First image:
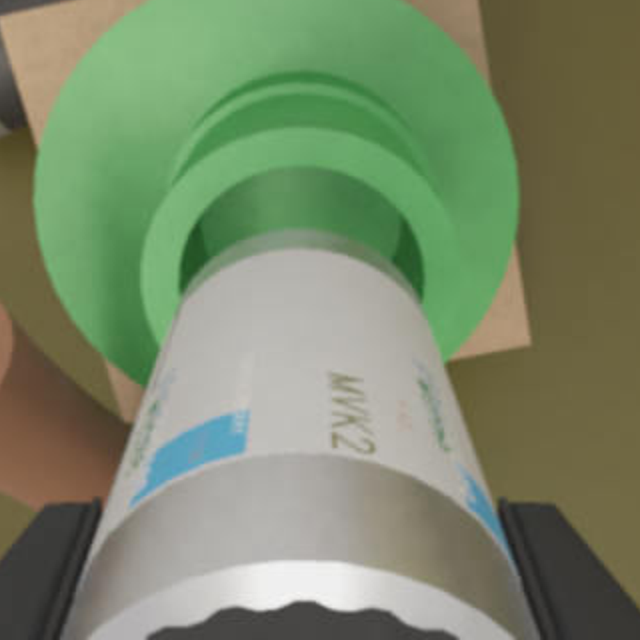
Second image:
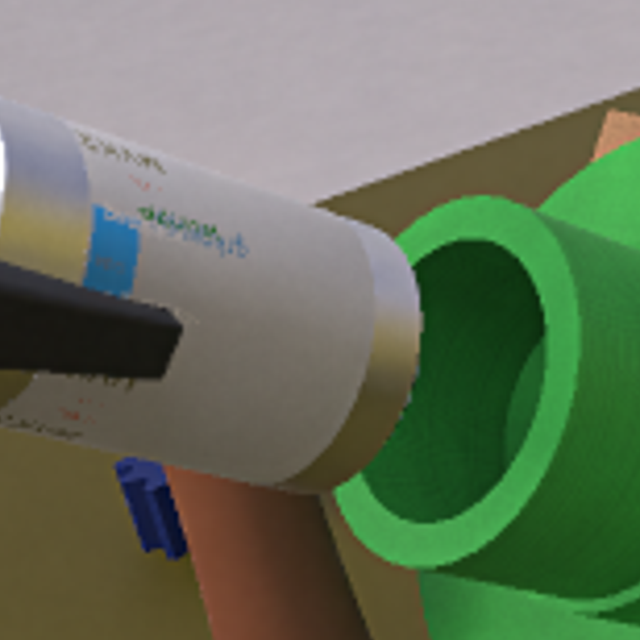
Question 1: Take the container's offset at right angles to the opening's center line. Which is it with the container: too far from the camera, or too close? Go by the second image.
Too far from the camera, 1 mm.
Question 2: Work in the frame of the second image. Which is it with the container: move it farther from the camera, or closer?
Move it closer to the camera, 1 mm.
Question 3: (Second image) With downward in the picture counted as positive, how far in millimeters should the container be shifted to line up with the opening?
-2 mm
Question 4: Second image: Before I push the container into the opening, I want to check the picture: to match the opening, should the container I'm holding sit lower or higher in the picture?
higher
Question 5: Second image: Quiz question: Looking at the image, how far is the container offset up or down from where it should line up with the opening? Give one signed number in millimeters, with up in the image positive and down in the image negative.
-2 mm
